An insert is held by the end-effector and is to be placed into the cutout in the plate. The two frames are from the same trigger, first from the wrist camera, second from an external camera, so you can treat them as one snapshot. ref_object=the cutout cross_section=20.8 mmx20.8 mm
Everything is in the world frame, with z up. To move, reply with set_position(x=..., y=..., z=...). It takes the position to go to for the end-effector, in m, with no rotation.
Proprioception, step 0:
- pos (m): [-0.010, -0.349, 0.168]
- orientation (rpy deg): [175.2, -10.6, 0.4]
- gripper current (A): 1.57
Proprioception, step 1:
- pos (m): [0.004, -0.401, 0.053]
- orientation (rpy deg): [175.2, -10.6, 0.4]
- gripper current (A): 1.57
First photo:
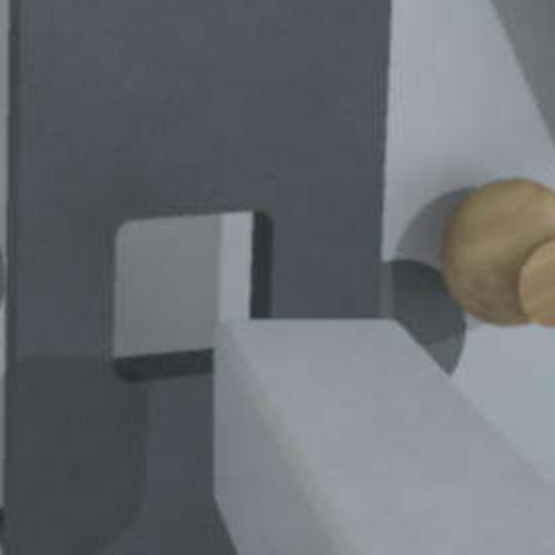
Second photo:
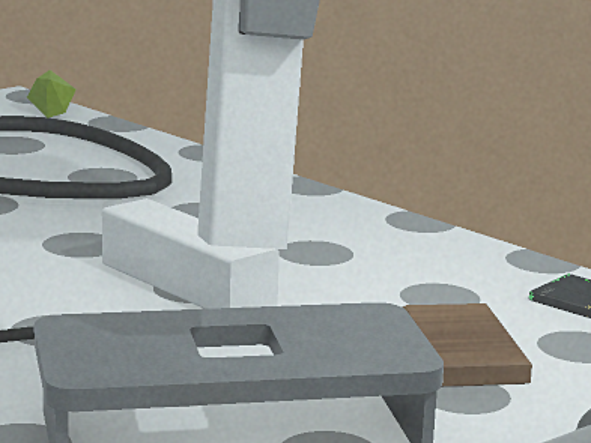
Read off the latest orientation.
[175.2, -10.6, 0.4]
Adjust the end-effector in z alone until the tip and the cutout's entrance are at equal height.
set_position(x=0.004, y=-0.401, z=0.026)
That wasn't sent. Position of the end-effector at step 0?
[-0.010, -0.349, 0.168]
